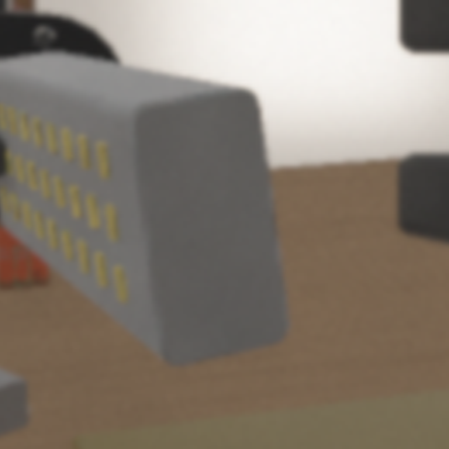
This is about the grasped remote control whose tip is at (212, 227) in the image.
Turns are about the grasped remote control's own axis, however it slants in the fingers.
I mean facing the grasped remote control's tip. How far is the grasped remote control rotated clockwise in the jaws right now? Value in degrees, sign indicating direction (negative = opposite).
-7
